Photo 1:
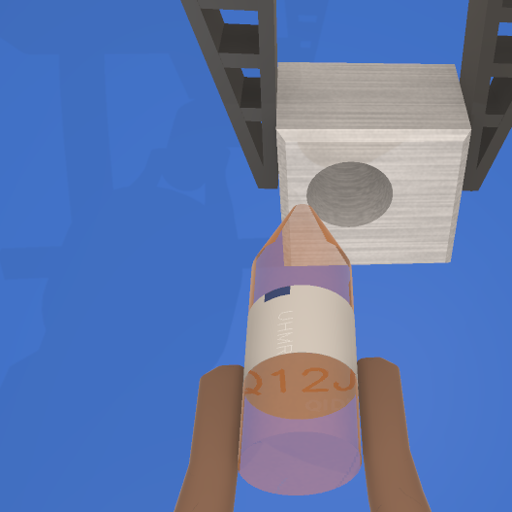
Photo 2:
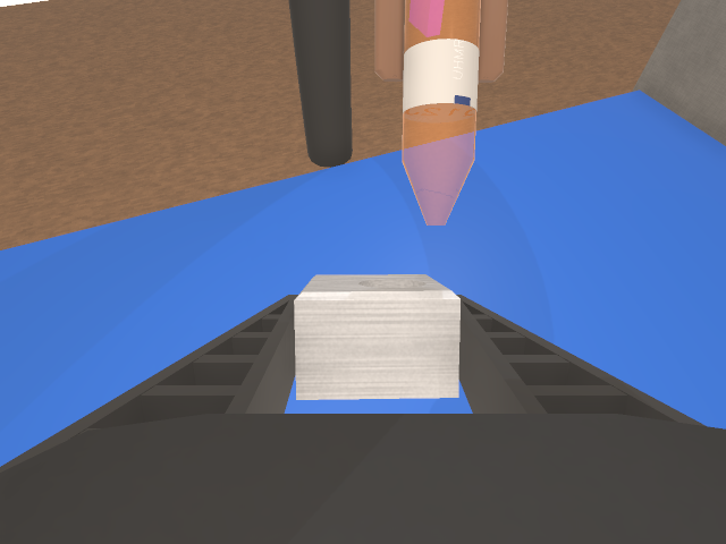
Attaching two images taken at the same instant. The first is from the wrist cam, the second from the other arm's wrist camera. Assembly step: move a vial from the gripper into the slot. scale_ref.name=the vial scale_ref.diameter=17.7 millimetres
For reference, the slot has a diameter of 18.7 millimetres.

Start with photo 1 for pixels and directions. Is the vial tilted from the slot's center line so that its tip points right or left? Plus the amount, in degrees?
right, 1°
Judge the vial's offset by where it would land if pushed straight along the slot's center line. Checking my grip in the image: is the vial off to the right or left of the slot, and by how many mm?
Left, 9.7 mm
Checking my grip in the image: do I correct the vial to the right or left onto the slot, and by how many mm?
Right, 9.7 mm
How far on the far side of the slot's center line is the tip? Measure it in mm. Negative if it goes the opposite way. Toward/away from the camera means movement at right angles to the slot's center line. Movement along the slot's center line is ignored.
-10.1
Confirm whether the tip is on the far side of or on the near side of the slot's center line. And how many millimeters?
near side, 10.1 mm
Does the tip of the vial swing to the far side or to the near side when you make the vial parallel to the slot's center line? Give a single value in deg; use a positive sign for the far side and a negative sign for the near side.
0
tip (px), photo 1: (302, 212)
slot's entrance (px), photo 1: (350, 195)
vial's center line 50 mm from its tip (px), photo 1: (300, 439)
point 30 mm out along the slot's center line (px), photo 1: (357, 299)
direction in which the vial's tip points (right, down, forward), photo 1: [-0.10, -0.71, 0.69]
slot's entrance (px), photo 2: (392, 283)
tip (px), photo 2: (435, 225)
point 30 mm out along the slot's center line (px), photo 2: (392, 173)
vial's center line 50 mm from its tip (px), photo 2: (442, 14)
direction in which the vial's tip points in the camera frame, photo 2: [-0.01, 0.99, 0.11]
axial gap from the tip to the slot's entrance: 15.9 mm
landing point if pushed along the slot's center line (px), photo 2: (434, 288)
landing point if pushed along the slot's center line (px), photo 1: (302, 160)
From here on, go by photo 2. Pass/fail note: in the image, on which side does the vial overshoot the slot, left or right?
Right
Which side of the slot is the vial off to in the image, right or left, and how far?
Right, 11.3 mm
